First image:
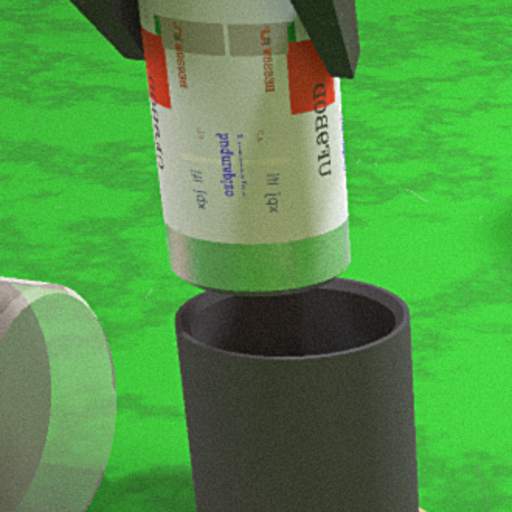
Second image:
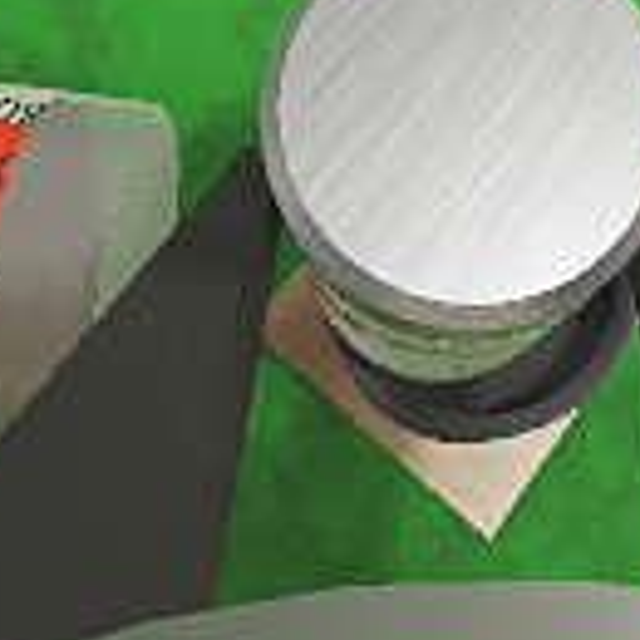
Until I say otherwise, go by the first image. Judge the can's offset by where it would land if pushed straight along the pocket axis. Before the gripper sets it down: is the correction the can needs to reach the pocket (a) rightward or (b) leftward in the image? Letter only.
a
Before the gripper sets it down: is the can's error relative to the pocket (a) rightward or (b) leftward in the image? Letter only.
b
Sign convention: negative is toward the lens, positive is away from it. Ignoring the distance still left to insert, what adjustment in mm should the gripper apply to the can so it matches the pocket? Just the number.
-3
